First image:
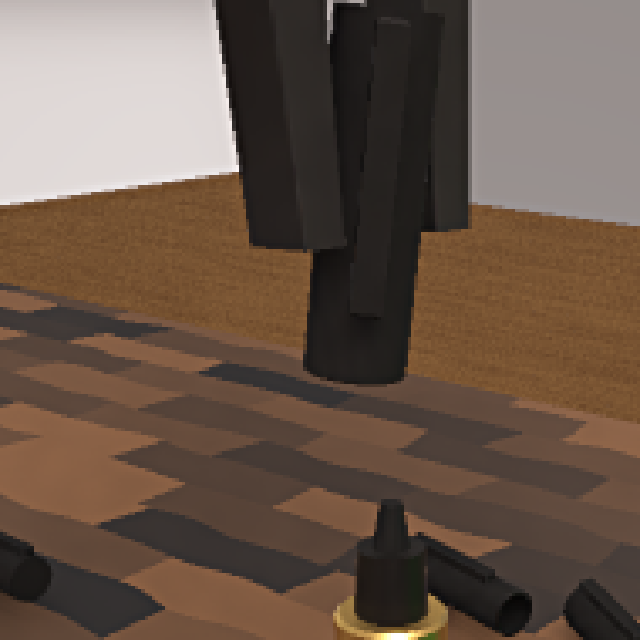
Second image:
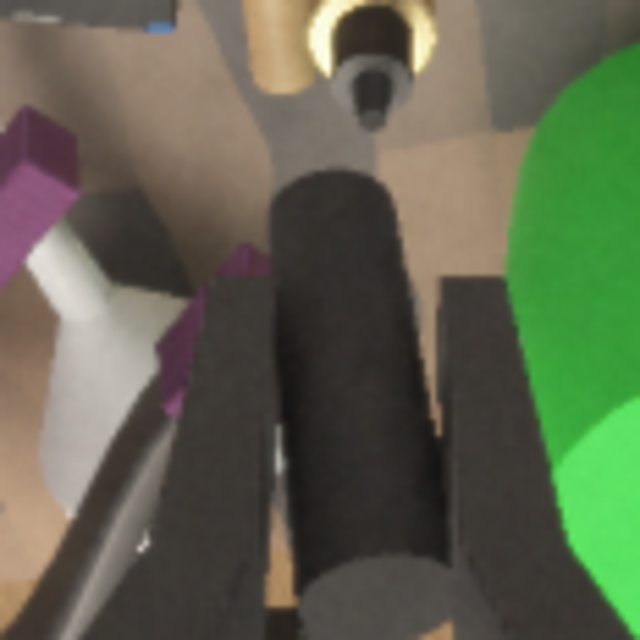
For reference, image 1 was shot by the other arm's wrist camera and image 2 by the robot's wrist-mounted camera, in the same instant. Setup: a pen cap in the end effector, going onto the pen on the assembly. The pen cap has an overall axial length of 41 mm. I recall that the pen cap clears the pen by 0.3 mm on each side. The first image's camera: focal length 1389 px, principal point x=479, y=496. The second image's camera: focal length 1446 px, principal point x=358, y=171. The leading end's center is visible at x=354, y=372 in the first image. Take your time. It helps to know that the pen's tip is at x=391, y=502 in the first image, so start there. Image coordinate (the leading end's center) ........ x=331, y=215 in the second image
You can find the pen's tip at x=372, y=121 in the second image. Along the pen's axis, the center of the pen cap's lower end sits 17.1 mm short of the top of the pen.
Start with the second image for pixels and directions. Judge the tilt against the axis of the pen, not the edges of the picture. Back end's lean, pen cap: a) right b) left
a

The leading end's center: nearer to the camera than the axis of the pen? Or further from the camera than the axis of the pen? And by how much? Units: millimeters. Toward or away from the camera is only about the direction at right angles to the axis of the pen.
nearer, 2.0 mm

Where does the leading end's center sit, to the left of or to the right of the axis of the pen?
left

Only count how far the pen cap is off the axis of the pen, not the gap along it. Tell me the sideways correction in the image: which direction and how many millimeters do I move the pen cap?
Right, 4.0 mm

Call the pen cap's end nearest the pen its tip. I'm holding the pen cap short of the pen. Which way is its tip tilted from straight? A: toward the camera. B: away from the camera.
A

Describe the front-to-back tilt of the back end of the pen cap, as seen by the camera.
Leaning away from the camera
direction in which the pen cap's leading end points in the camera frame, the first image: [-0.12, 0.94, 0.31]
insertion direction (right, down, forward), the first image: [-0.02, 0.93, 0.36]
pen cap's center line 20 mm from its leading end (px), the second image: x=352, y=378
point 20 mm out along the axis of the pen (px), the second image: x=373, y=252
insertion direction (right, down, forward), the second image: [0.00, -0.64, 0.77]
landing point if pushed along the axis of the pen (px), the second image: x=334, y=105
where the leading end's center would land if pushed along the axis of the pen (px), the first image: x=356, y=505

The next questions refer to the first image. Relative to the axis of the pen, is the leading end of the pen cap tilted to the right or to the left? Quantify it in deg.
left, 6.0°

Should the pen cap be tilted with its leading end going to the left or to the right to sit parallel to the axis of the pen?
right
